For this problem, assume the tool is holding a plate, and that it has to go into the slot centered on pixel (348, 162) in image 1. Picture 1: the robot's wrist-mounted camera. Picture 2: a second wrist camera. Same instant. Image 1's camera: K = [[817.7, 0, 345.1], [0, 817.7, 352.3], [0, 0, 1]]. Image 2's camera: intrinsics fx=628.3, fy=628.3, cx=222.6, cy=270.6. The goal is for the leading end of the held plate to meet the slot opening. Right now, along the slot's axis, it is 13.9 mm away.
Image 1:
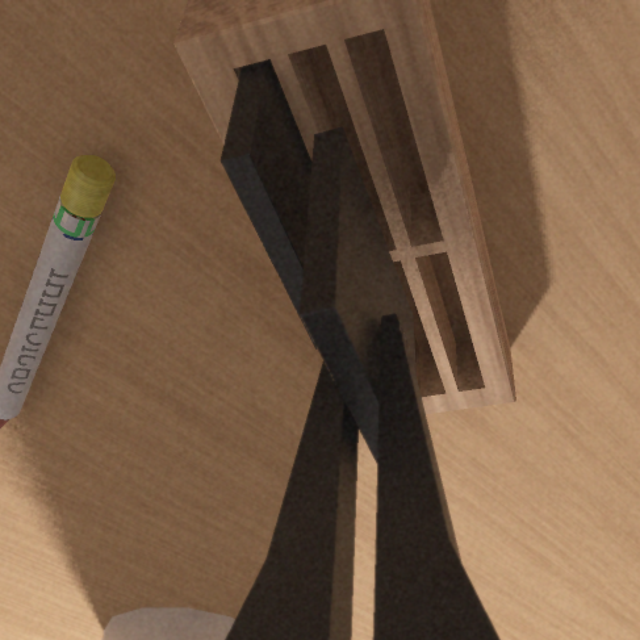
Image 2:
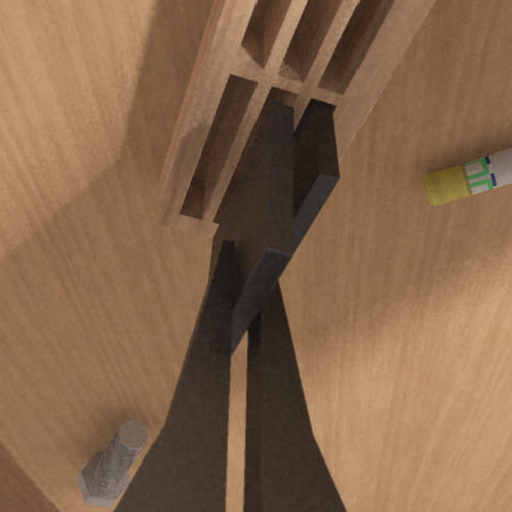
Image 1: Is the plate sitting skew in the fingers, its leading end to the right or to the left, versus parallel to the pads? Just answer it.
left
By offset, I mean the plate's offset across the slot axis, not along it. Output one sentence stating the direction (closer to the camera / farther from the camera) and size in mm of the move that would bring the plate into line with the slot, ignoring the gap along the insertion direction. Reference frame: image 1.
Move it 5 mm closer to the camera.
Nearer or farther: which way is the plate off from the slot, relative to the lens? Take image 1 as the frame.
Farther
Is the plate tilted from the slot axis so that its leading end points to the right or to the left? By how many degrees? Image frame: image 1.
left, 1°
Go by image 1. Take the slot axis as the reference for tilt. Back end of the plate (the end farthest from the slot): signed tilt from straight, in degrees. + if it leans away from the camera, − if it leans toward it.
-2°
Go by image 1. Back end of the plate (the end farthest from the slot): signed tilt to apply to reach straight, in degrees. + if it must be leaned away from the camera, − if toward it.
2°
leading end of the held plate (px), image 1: (369, 234)
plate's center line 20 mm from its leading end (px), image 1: (368, 311)
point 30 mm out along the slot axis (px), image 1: (340, 273)
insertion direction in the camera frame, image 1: [0.04, -0.76, 0.64]
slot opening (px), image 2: (251, 164)
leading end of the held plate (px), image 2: (248, 180)
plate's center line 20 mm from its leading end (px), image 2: (244, 241)
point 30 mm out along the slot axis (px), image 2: (249, 249)
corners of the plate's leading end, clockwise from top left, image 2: (271, 100), (293, 106), (230, 243), (213, 238)
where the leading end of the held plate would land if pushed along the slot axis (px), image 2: (249, 143)
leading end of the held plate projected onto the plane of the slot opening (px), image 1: (370, 186)
